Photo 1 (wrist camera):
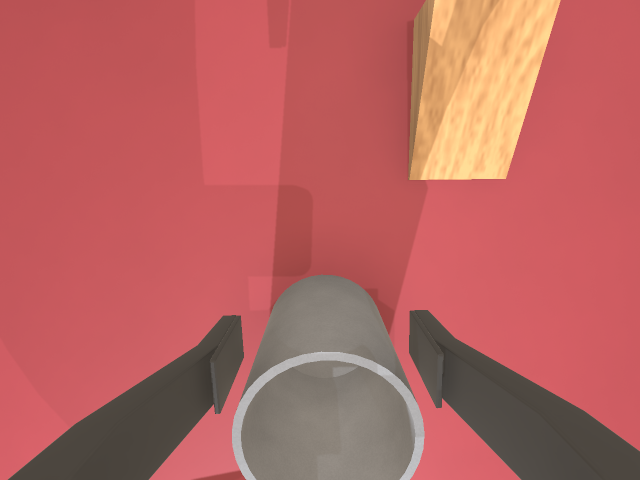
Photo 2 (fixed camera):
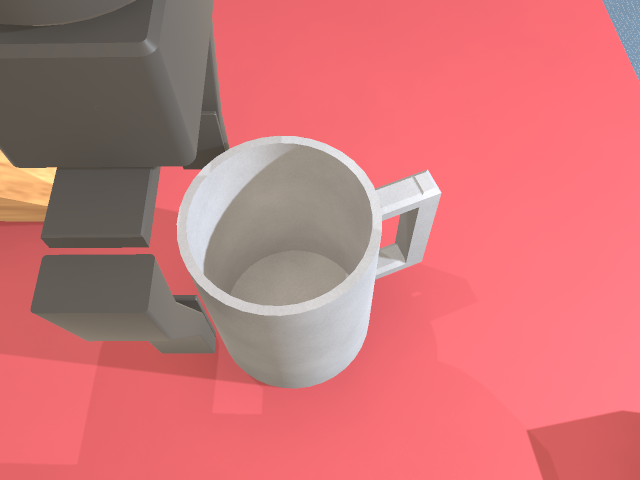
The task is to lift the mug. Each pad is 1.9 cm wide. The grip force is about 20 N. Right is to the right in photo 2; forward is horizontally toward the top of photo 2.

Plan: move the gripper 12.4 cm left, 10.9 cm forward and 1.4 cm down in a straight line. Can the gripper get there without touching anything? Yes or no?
Yes
